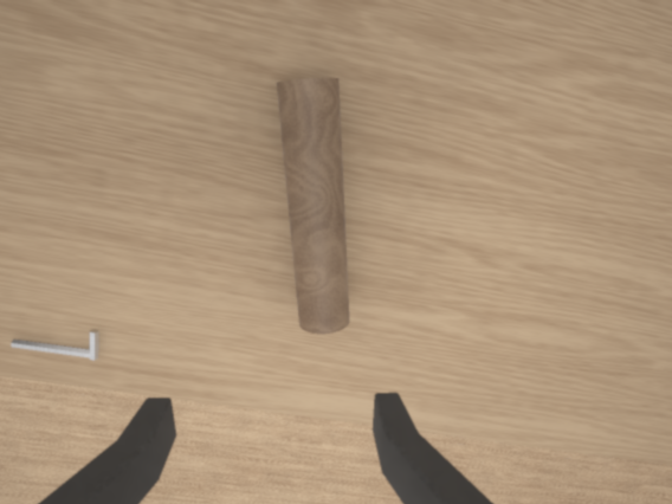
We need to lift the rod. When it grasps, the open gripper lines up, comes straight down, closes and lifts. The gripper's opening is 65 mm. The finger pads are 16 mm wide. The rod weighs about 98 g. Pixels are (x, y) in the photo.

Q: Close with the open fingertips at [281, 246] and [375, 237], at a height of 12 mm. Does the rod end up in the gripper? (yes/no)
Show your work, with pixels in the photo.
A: Way in: clear.
The fingers overlap it by 25 mm from their tips.
Width at the pads: 35 mm
Once gripped, the pads press on it head-on.
Weight: about 98 g
Center of mass: [316, 214], 22 mm horizontally from the middle of where it's gripped
The pads can hold that.
Answer: yes
